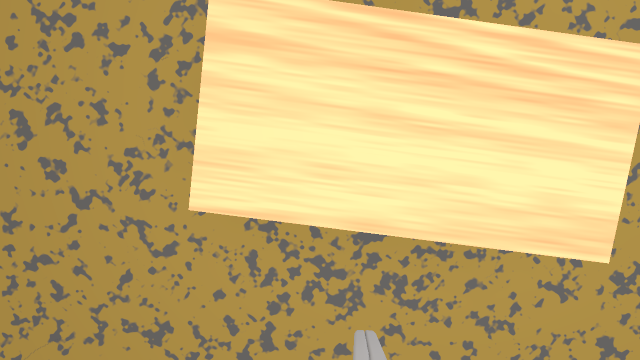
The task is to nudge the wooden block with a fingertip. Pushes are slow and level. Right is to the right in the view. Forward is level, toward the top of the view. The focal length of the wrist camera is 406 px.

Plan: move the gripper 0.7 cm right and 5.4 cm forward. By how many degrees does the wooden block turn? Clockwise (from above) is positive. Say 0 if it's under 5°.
0
